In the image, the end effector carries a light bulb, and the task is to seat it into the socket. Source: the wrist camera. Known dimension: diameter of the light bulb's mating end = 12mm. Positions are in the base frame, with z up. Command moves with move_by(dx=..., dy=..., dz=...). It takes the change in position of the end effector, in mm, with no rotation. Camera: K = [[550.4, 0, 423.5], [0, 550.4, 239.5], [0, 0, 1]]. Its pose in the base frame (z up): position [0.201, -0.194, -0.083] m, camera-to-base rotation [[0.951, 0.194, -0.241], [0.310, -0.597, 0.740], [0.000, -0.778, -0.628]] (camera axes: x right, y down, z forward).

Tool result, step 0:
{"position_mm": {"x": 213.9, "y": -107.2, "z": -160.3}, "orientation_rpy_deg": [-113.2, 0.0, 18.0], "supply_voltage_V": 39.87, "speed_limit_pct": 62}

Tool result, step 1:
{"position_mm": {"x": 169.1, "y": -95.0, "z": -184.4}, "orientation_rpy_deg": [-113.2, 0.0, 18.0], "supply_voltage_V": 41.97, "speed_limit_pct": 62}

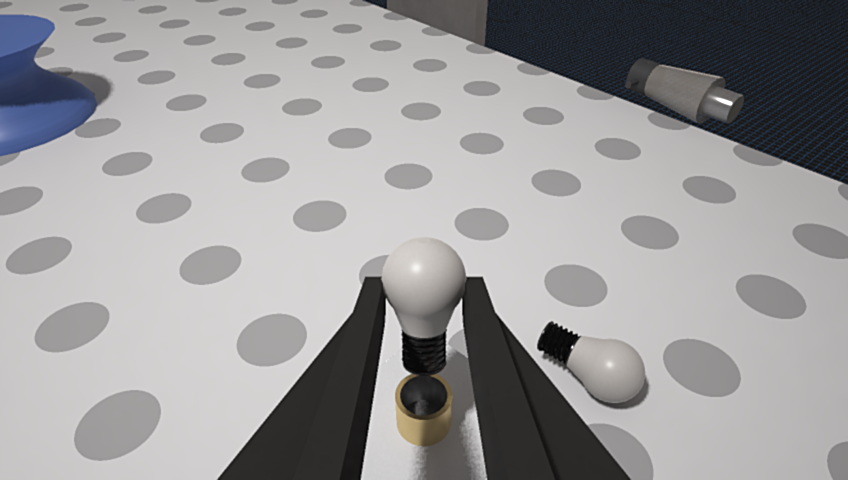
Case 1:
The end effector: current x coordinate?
169.1

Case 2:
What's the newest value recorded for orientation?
[-113.2, 0.0, 18.0]

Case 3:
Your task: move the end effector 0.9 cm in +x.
move_by(dx=9.0, dy=0.0, dz=0.0)

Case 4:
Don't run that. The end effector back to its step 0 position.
move_by(dx=44.8, dy=-12.2, dz=24.1)
